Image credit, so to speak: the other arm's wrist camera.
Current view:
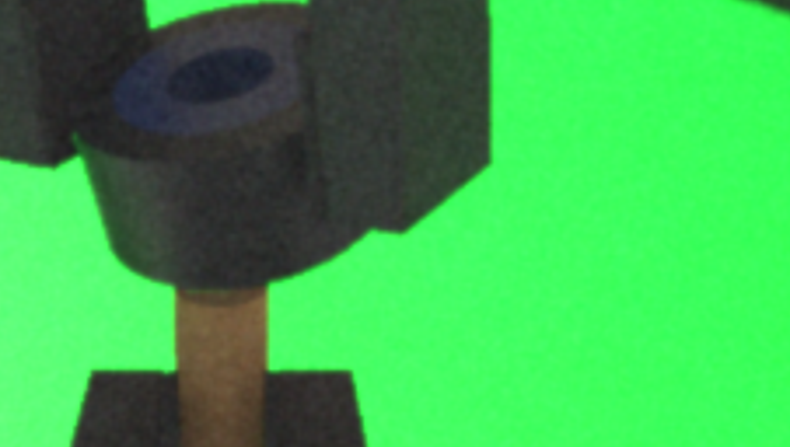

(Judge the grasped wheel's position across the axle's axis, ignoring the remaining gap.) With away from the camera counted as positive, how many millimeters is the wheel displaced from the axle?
-2.2 mm

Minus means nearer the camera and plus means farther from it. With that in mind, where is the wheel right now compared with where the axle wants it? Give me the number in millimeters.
-2.2 mm

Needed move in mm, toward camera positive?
-2.2 mm

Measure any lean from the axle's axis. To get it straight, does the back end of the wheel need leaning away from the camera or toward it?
Away from the camera

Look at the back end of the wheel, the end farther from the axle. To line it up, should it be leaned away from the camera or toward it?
Away

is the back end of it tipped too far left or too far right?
left

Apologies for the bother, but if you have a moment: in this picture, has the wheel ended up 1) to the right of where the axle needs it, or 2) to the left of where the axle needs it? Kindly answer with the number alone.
1
